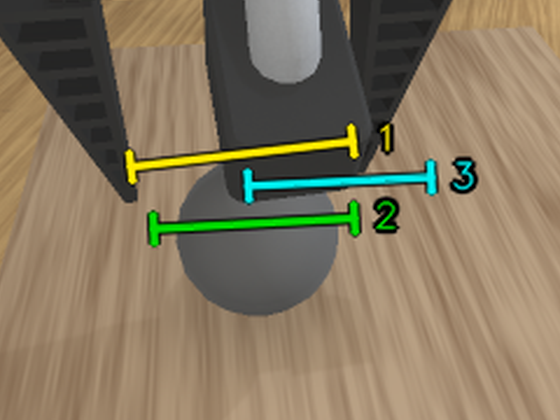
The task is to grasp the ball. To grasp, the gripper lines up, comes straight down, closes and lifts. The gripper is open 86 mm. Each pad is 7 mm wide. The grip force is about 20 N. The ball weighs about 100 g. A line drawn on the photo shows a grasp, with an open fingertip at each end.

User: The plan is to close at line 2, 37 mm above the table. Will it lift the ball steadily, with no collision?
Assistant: Yes
